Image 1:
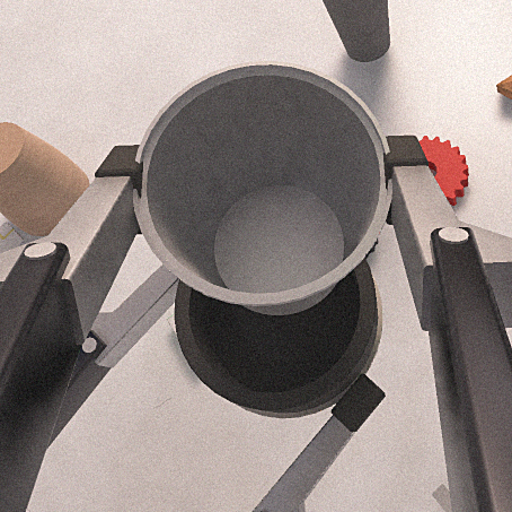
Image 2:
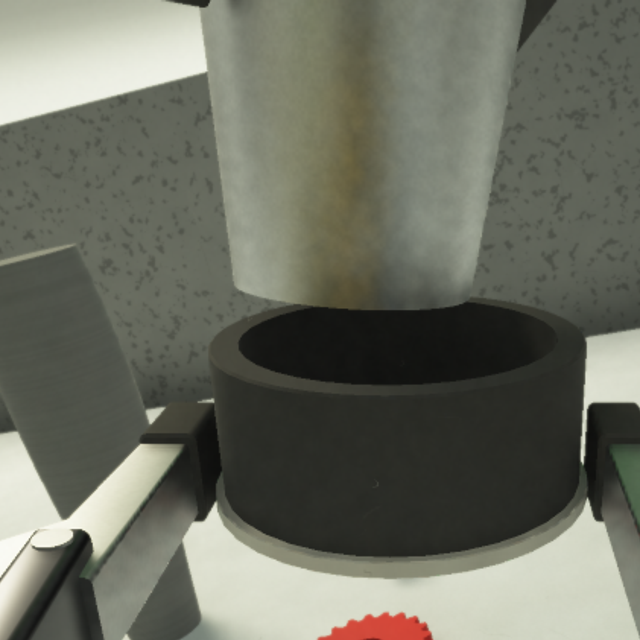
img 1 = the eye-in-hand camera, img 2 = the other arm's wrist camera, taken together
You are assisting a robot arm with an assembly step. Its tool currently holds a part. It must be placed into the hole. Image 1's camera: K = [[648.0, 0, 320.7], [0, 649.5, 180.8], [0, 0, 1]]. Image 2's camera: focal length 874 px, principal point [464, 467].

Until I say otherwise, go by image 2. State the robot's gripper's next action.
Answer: Tilt the part's rear end 5 degrees left and 3 degrees towards the camera, pivoting on its leading end. Shift the part 7.1 mm right and 13.3 mm towards the camera. Then push it straight in.
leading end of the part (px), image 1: [279, 246]
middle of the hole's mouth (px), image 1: [273, 301]
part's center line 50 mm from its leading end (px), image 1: [265, 184]
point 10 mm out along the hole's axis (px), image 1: [267, 294]
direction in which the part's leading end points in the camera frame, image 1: [0.00, 0.36, 0.93]
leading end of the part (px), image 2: [354, 288]
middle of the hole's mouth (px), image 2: [399, 334]
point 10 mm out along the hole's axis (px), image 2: [397, 271]
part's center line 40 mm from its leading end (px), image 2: [362, 26]
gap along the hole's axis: 4.6 mm
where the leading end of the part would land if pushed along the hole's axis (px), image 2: [355, 315]
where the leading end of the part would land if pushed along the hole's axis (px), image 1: [282, 251]
